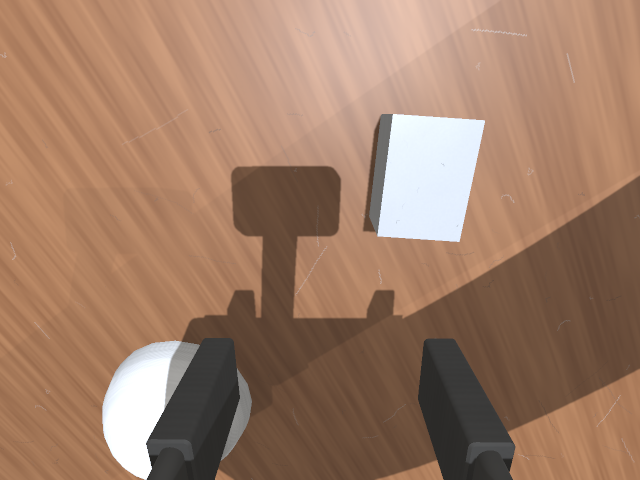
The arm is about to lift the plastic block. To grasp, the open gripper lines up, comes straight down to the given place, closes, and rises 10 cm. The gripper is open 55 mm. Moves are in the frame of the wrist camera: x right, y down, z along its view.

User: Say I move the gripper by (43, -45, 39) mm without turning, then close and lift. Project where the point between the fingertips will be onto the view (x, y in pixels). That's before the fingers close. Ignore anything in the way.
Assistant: (430, 225)

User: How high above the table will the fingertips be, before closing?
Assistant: 9 mm

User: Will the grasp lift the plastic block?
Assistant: Yes.
